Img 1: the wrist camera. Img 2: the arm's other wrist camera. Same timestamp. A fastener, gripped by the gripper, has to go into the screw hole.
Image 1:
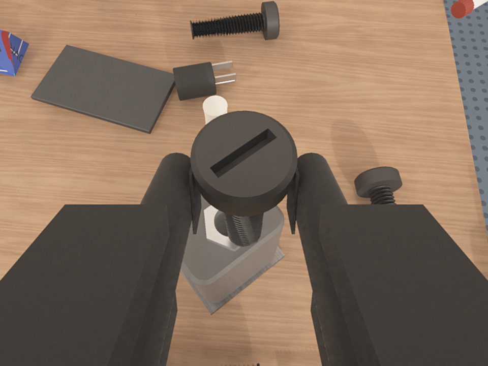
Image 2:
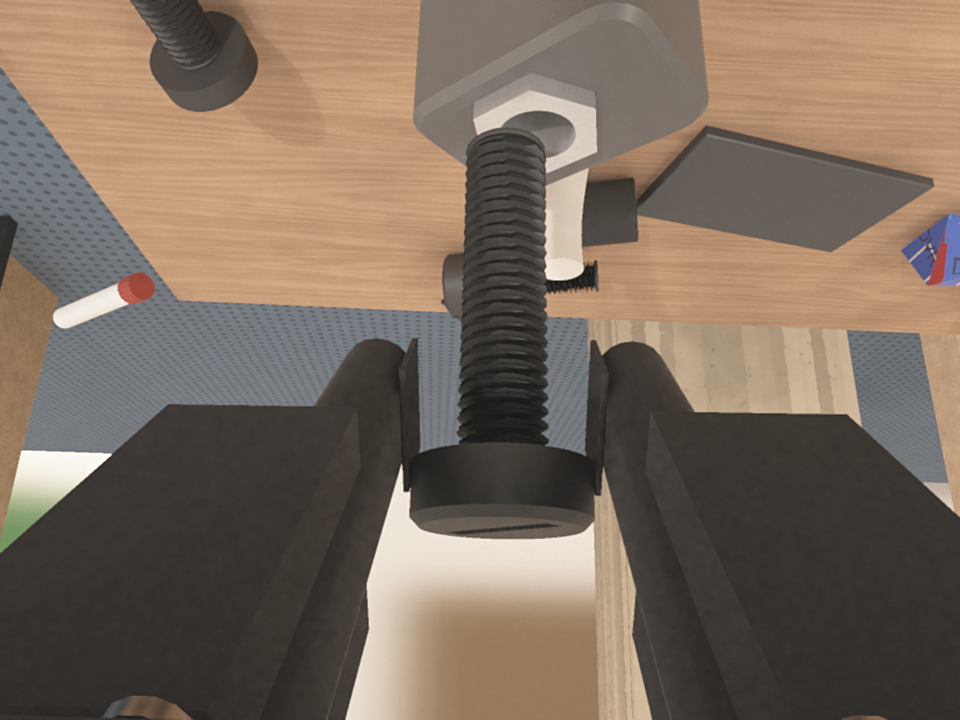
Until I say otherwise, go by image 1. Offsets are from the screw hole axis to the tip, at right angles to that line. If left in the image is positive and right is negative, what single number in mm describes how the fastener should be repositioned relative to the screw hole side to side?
+6 mm
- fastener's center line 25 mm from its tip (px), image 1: (243, 211)
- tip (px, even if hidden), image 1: (243, 230)
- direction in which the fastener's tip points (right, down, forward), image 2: [0.02, -0.94, 0.35]
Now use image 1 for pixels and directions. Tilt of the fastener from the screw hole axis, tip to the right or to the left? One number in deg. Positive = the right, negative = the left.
0
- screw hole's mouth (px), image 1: (230, 220)
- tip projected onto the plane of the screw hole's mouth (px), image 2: (506, 110)
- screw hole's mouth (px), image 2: (536, 136)
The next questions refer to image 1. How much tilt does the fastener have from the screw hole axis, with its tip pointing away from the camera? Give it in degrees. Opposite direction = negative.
0
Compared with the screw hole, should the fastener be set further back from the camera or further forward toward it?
Further back
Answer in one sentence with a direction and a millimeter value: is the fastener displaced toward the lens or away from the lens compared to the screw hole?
It is displaced 8 mm toward the lens.
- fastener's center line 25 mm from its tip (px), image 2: (504, 263)
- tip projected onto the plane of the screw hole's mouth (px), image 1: (243, 236)
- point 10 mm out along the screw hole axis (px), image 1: (230, 213)
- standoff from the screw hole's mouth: 10 mm
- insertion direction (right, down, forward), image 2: [0.02, -0.94, 0.35]
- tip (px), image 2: (506, 150)
